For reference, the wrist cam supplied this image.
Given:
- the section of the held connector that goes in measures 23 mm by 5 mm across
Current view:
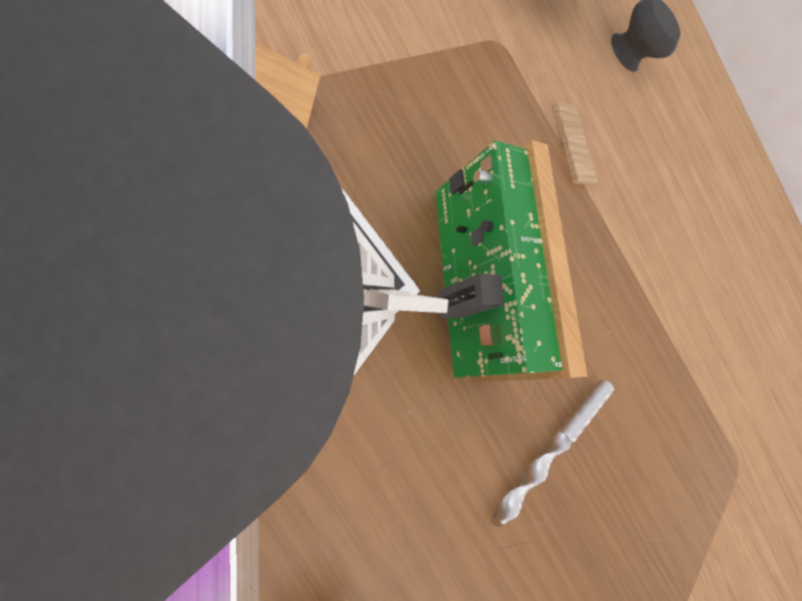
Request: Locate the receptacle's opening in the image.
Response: (458, 297)
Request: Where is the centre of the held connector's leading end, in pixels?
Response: (430, 303)
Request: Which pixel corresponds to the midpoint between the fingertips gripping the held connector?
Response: (383, 298)
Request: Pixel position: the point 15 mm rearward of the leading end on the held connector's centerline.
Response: (398, 301)
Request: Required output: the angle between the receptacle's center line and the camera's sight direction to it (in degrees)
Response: 54
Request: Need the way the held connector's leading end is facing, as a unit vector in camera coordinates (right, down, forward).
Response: [0.86, 0.06, 0.50]
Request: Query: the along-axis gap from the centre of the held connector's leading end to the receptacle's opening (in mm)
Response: 17.0
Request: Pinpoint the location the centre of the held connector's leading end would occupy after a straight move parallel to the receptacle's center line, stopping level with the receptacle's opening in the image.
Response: (464, 304)
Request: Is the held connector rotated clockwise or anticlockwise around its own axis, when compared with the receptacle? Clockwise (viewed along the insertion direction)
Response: clockwise
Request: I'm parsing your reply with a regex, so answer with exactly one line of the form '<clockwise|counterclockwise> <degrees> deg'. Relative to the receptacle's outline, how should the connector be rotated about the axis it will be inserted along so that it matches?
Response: counterclockwise 18 deg
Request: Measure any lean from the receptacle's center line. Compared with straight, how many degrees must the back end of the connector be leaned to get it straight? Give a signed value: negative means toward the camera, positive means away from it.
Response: +3°
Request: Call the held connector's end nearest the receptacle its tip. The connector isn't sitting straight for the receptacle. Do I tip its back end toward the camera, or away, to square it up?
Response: Away
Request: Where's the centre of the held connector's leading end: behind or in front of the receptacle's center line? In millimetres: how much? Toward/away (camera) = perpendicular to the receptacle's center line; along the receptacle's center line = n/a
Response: 4.5 mm in front
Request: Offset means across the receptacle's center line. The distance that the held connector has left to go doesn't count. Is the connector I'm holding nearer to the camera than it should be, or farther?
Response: It's nearer than it should be.
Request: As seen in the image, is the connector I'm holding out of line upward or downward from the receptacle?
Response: downward
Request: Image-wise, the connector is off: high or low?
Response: Low
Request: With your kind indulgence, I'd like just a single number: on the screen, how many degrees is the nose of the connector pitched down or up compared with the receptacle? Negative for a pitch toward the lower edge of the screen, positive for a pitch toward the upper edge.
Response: -2°
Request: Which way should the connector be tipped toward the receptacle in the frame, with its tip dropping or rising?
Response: rising
